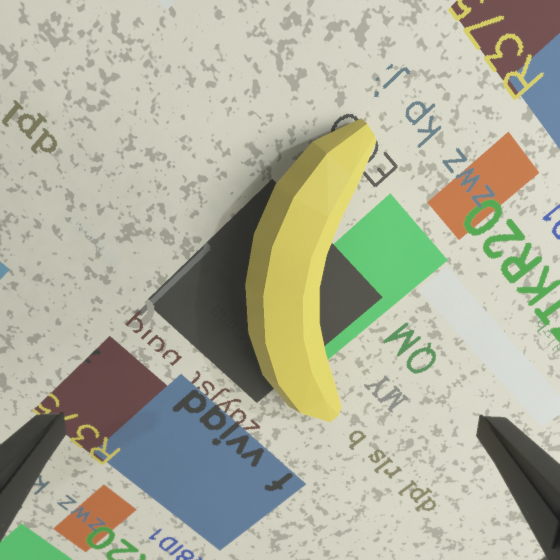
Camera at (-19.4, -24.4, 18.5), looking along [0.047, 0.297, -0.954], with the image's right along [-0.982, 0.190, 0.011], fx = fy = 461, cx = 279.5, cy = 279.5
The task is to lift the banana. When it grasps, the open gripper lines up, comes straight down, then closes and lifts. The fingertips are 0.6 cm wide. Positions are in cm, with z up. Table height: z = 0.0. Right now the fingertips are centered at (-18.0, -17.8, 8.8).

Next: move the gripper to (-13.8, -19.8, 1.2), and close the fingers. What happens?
A finger hits the banana on the way in.

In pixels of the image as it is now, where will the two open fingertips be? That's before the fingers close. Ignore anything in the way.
(30, 283) and (286, 285)

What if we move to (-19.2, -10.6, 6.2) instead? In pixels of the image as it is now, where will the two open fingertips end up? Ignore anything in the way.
(202, 551) and (494, 552)

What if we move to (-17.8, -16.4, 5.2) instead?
(120, 396) and (426, 398)
